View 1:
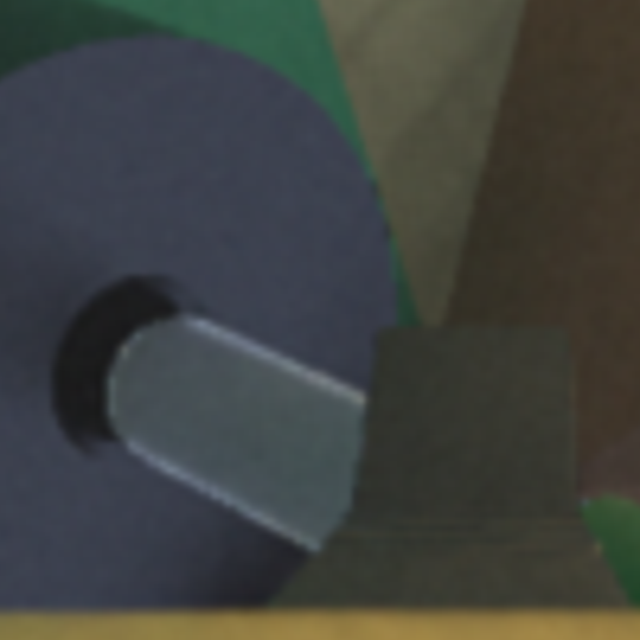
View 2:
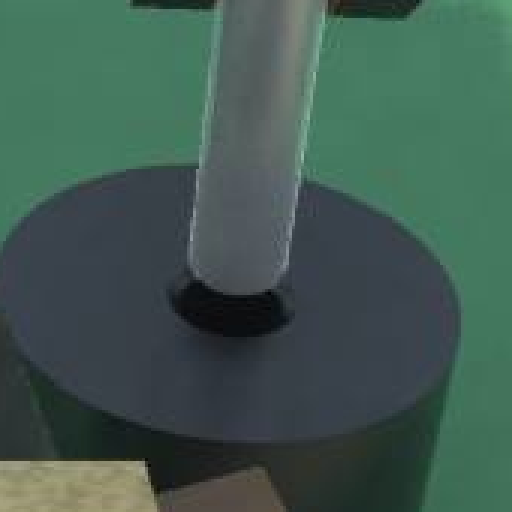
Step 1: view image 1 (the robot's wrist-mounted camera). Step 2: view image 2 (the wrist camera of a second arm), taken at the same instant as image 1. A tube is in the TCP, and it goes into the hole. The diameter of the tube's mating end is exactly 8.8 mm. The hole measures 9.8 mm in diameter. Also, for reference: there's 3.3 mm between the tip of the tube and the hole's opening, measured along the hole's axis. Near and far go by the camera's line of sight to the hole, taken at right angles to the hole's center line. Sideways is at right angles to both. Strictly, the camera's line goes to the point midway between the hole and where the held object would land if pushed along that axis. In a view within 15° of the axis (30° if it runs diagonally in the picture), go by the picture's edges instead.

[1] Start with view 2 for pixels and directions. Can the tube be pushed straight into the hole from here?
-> Yes. It's lined up and straight, so push it straight in.
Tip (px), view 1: [164, 384]
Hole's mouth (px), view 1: [134, 368]
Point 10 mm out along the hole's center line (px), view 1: [230, 417]
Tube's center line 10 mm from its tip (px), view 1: [263, 434]
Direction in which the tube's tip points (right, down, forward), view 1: [-0.65, -0.27, 0.71]
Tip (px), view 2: [236, 268]
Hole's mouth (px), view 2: [232, 298]
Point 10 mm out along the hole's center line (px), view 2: [244, 207]
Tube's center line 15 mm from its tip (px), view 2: [255, 127]
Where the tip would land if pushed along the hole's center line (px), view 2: [232, 297]
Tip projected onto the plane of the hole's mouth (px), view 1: [133, 368]
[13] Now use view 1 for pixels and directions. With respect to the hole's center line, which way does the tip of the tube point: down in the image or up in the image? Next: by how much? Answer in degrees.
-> 0 degrees
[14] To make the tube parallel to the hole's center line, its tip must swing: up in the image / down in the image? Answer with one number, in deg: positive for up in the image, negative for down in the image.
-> 0
